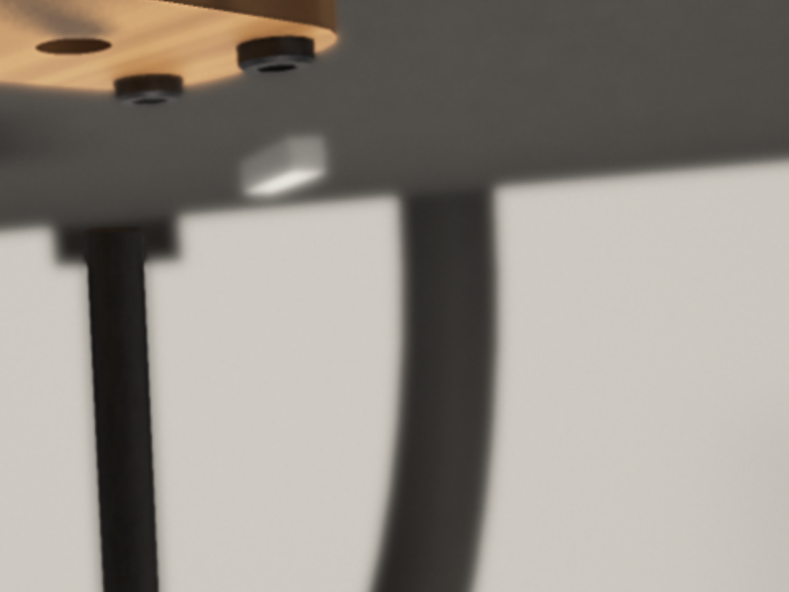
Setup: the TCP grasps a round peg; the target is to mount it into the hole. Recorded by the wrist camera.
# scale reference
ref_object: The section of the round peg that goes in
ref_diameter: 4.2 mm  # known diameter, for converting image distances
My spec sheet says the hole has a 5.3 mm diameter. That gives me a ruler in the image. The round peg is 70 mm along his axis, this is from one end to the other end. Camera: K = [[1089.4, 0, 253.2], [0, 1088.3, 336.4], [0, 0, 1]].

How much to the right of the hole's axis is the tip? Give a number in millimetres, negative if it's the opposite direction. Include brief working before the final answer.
Tip at (113, 228), hole at (73, 46)
Gap along the axis ≈ 12.9 mm
Pushed straight in, it lands at (99, 45)
Its miss has a component of 25.7 px to the right
Scale that way ≈ 14.41 px/mm
Offset = 25.7 / 14.41 = 1.8 mm
Answer: 1.8

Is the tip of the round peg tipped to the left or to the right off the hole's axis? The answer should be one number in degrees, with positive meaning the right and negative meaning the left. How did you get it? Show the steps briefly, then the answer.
Tip at (113, 228)
20 mm back along its center line: (127, 507)
If it were straight, that would be at (135, 507)
The difference has a component of 8.8 px to the left
At about 14.04 px/mm, that's 8.8 / 14.04 = 0.6 mm
Its tail end leans asin(0.6 / 20) = 2° that way, so its tip points to the right
Answer: 2
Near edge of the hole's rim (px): (72, 38)
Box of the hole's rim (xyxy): [35, 38, 112, 54]
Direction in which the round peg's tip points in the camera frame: [-0.04, -1.00, -0.06]
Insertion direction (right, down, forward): [-0.07, -1.00, -0.06]
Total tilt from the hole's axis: 2 degrees
